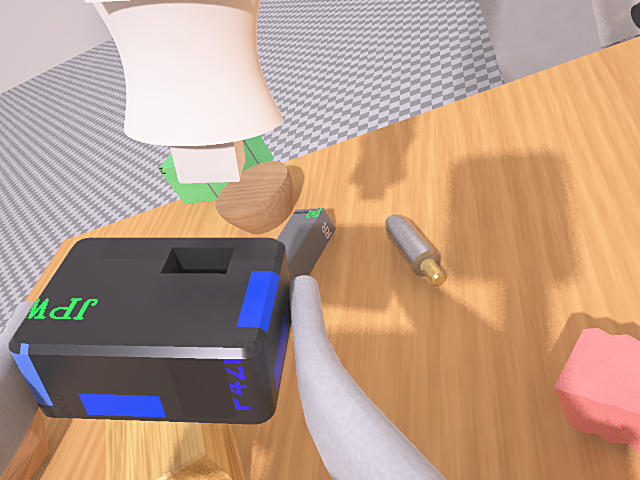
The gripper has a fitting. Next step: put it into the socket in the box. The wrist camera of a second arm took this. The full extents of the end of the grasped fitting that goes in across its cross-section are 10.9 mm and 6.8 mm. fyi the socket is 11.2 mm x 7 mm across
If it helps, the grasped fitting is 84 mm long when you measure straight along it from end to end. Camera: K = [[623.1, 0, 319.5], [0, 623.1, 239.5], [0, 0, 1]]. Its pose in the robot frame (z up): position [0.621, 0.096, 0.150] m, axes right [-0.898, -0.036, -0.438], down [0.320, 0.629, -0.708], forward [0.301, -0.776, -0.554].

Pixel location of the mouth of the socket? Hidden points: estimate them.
(198, 260)
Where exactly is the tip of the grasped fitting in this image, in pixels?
(213, 173)
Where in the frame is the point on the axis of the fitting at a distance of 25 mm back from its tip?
(185, 35)
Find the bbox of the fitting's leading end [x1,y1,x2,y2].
[180, 163, 244, 183]
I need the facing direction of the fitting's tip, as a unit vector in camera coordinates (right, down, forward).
[0.07, 0.79, 0.60]
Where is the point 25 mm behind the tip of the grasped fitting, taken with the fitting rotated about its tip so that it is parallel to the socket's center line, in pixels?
(186, 34)
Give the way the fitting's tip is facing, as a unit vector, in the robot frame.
[0.37, 0.03, -0.93]
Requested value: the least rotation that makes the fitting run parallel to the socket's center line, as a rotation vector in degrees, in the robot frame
[1, 0, 0]
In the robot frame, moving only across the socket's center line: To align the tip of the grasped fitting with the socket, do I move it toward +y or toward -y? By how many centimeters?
+y, 1.44 cm
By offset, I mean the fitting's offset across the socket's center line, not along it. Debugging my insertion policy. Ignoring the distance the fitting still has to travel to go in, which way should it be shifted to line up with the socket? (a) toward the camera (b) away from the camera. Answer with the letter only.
a
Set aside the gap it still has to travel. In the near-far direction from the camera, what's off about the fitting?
It's too far from the camera.
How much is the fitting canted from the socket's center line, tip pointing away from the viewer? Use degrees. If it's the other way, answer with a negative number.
1
